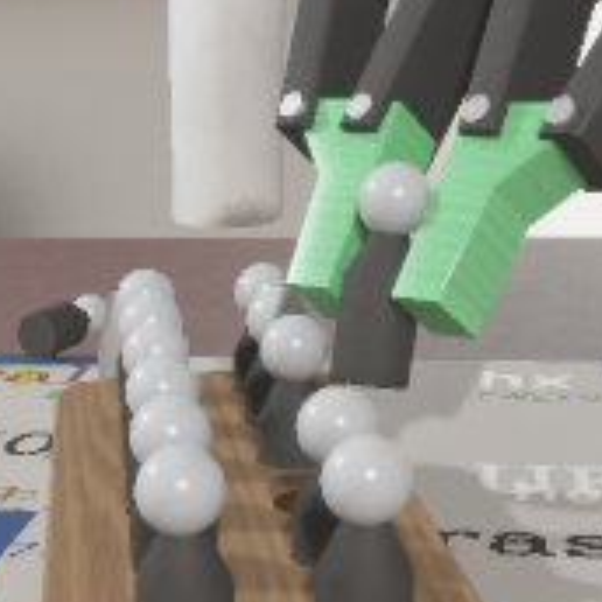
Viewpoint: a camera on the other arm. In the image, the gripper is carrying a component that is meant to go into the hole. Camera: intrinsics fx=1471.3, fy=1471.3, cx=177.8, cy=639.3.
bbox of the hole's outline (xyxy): [272, 488, 355, 516]
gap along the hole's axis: 17.4 mm
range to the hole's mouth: 25.1 cm
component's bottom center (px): (368, 384)

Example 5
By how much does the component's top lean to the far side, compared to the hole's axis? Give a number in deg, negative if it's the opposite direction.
11.1

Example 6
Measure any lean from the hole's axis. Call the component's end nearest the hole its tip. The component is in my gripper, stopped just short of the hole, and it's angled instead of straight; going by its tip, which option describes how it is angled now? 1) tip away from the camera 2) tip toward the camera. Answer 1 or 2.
2
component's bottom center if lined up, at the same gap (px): (313, 401)

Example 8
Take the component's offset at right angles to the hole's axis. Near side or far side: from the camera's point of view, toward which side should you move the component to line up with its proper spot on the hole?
Near side
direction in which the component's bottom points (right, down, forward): [-0.11, 0.96, 0.25]
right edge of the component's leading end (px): (404, 388)
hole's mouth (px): (313, 501)

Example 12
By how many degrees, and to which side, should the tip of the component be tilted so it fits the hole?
7.6° to the right

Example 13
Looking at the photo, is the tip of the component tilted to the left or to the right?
To the left.
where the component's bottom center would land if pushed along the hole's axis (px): (366, 481)
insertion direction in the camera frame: [0.04, 0.91, 0.42]
